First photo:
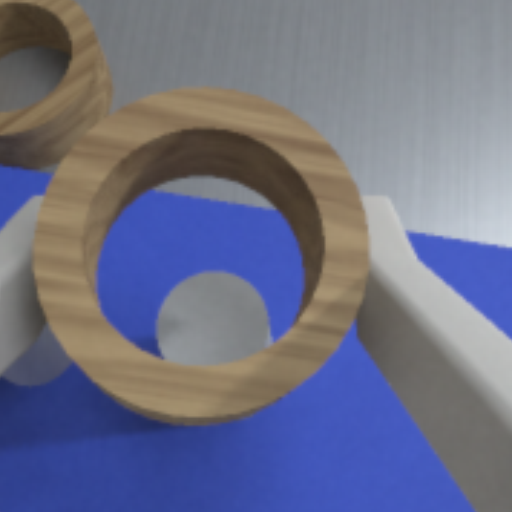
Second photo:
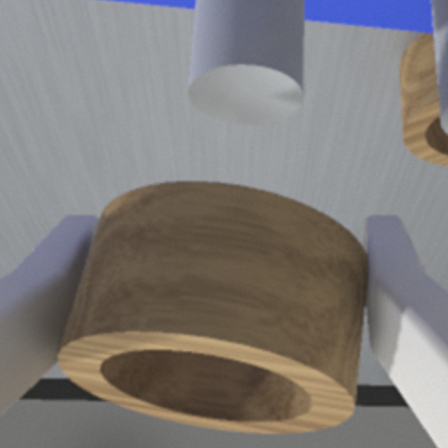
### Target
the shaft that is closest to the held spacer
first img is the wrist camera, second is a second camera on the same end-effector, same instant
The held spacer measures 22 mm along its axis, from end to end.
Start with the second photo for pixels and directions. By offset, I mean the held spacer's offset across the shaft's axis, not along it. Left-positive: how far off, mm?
0.6 mm

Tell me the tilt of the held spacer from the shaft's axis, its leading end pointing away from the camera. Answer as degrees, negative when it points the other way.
4

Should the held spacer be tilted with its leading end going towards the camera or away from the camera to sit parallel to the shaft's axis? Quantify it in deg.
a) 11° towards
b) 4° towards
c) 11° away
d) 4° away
b

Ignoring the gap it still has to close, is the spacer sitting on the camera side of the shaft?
No

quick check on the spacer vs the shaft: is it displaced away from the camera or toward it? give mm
away from the camera, 1.2 mm

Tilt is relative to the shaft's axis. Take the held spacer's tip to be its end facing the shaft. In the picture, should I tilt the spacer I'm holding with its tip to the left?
Yes
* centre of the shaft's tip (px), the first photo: (212, 325)
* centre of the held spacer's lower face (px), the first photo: (201, 275)
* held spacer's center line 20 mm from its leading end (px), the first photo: (205, 244)
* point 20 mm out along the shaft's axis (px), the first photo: (201, 295)
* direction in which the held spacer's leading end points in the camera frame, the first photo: [-0.13, 0.36, 0.92]
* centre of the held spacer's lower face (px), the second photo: (234, 250)
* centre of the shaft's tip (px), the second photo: (246, 96)
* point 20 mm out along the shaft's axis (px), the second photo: (240, 204)
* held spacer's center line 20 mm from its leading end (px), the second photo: (209, 376)
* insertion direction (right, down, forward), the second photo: [0.00, -0.87, 0.49]
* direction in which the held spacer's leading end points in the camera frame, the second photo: [0.13, -0.82, 0.55]
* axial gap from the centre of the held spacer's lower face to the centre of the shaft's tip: 0.0273 m
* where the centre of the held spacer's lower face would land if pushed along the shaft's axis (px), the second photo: (242, 99)
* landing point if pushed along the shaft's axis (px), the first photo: (217, 319)

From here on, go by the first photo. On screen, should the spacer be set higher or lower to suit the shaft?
lower

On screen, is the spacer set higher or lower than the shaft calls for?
higher

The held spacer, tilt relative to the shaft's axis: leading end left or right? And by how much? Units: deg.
left, 7°

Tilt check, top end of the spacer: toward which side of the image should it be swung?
Left
